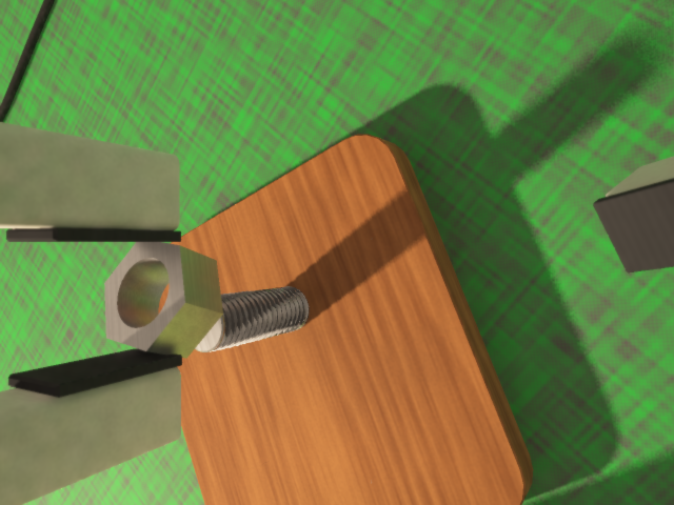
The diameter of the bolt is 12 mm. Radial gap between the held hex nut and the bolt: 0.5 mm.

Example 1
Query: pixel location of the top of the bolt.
[201, 325]

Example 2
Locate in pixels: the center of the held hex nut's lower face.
[182, 303]

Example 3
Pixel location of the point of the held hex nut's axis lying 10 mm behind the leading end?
[143, 292]

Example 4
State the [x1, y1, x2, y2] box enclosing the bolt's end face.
[181, 297, 222, 352]

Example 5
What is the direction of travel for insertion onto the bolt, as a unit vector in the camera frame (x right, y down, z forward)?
[0.50, -0.02, 0.87]

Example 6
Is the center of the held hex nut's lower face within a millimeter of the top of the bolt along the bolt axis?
no

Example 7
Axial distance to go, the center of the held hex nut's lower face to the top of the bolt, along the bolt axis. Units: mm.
7 mm

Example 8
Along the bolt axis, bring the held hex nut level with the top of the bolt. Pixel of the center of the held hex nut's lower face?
[207, 300]

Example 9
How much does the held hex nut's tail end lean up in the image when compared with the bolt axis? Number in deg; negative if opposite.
17

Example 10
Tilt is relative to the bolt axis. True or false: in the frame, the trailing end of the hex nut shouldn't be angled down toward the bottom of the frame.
False

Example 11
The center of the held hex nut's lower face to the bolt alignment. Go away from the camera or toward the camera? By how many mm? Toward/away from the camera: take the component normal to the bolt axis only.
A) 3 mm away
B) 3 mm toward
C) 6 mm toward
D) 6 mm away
A

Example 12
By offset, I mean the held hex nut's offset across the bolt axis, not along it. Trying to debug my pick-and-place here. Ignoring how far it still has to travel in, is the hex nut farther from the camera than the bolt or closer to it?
Closer
